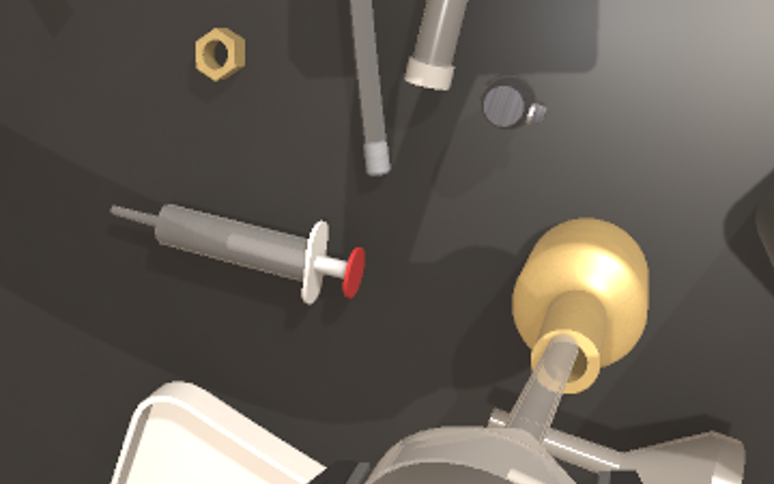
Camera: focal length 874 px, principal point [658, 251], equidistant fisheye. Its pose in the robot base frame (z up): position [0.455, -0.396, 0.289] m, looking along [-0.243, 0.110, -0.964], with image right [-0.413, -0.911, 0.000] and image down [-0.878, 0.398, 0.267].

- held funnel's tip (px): [563, 347]
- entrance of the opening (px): [565, 362]
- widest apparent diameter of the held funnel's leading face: 30 px
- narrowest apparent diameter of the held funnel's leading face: 26 px
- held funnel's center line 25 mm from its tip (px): [541, 396]
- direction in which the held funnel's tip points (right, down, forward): [0.12, -0.37, 0.92]
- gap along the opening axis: 0.8 mm
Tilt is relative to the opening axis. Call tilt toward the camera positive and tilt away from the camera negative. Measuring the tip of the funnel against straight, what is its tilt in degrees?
+8°
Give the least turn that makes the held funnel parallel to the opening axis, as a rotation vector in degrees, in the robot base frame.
[9, 3, 0]
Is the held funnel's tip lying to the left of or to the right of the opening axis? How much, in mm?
1.4 mm left
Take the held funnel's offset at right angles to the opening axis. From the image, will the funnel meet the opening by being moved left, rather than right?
No
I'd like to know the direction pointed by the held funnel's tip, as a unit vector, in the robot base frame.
[0.05, -0.15, -0.99]
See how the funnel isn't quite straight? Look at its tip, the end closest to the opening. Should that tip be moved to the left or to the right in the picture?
Left
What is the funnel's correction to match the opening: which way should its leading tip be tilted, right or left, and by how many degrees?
Left, 5 degrees
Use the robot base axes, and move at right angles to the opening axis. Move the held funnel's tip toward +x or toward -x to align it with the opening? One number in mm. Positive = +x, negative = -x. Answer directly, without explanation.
-4.3
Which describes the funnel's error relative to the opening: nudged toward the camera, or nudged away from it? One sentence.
It's nudged toward the camera.
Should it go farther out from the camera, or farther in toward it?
Farther out from the camera, 4.4 mm.
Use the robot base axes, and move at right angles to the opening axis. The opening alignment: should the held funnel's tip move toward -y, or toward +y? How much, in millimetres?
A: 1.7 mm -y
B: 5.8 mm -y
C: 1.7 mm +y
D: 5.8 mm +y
C
